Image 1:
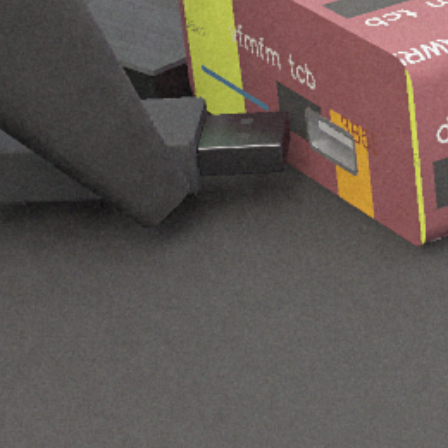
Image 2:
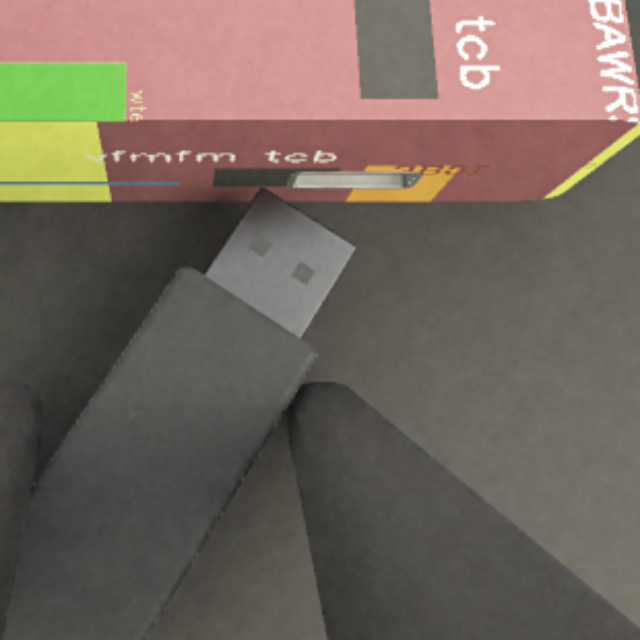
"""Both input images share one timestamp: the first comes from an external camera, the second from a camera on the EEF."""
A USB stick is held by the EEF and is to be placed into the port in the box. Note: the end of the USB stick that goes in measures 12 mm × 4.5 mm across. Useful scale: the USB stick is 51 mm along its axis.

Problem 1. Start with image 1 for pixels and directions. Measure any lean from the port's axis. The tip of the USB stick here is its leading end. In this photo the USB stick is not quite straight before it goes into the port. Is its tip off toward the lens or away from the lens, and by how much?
Toward the lens, 30.4°
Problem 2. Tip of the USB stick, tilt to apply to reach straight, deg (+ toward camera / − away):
-30.4°
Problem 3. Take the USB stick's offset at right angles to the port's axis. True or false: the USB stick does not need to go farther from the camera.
True
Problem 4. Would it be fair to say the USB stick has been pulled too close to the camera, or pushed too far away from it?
pushed
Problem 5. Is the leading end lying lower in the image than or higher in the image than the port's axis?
Higher
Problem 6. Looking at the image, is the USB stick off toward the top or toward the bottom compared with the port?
It's off toward the top of the image.
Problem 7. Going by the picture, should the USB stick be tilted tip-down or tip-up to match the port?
tip-up
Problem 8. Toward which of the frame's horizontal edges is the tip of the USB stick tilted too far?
Toward the bottom edge
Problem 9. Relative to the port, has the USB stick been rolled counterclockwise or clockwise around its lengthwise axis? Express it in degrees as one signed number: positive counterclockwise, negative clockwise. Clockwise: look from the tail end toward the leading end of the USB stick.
-0.1
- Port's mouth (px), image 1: (331, 141)
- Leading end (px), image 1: (286, 141)
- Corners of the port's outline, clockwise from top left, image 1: (307, 111), (352, 138), (355, 171), (311, 144)
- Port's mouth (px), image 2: (353, 180)
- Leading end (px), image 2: (306, 221)
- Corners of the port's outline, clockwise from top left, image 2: (298, 173), (416, 173), (406, 186), (292, 187)
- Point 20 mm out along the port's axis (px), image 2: (364, 366)
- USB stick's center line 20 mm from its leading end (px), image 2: (206, 378)
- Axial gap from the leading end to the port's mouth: 4.5 mm
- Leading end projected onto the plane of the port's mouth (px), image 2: (305, 181)
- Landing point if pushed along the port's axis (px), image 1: (313, 132)
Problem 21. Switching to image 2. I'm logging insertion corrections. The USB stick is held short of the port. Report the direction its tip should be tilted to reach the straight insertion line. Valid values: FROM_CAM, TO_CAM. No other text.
TO_CAM
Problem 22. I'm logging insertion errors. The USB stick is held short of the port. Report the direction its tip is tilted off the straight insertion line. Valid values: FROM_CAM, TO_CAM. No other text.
FROM_CAM
